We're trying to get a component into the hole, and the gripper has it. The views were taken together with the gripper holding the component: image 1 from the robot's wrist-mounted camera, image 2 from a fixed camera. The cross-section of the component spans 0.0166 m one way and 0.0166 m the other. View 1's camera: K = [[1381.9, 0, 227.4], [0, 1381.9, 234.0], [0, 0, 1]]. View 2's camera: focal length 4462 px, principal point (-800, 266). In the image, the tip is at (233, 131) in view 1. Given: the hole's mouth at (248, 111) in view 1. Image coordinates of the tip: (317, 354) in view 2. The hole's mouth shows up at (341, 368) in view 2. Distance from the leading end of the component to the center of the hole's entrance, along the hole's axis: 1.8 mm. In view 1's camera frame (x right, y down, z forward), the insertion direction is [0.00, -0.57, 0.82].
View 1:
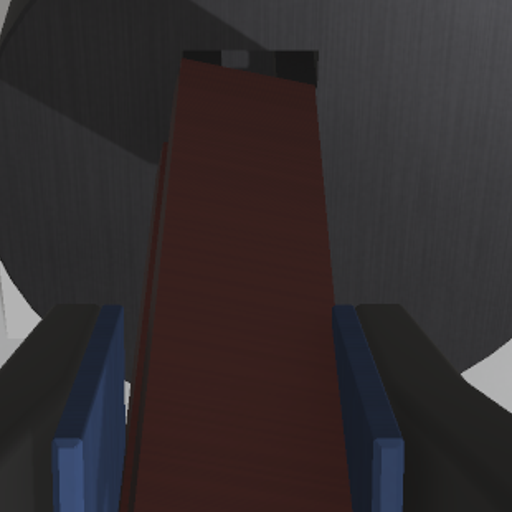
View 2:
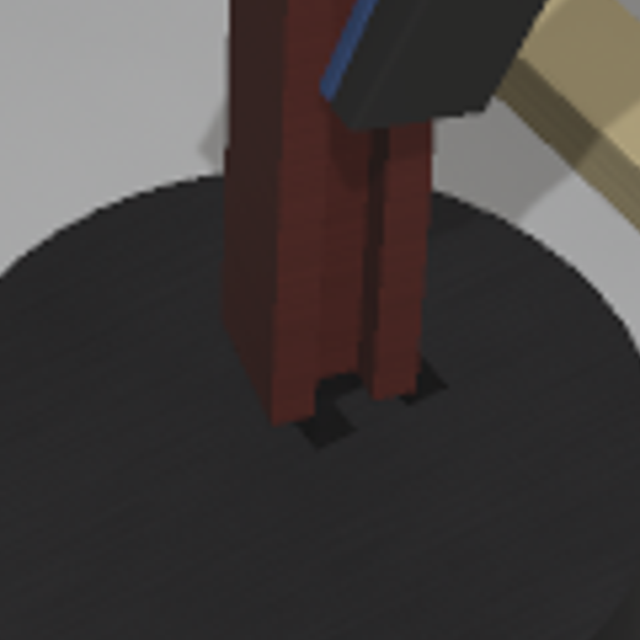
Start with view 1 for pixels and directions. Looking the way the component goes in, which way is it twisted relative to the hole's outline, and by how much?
Clockwise, 12°
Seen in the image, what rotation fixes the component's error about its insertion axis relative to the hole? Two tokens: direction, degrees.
anticlockwise 12
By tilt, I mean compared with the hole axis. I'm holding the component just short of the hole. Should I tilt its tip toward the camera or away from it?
Toward the camera.
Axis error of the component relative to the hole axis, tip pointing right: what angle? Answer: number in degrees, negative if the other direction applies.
+1
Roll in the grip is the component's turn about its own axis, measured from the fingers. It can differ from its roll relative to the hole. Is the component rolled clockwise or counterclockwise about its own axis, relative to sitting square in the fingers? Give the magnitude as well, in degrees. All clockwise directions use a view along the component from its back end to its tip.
clockwise, 12°
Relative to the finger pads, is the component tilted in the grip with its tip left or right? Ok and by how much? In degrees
right, 1°
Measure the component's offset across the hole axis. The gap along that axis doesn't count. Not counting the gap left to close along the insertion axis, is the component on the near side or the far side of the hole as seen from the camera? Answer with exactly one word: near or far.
far
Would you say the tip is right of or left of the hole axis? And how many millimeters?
left, 1.9 mm
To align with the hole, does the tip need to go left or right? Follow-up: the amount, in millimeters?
right, 1.9 mm
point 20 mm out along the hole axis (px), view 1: (250, 199)
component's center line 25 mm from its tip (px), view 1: (231, 236)
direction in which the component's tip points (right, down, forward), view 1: [0.01, -0.52, 0.85]
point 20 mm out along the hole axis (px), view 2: (339, 255)
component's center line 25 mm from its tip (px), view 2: (324, 205)
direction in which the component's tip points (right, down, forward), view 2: [0.15, 0.66, 0.73]
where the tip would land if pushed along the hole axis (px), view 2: (317, 364)
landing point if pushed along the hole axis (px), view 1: (233, 123)
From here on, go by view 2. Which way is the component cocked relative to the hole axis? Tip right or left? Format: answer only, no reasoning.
left
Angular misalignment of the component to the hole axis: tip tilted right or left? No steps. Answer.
left
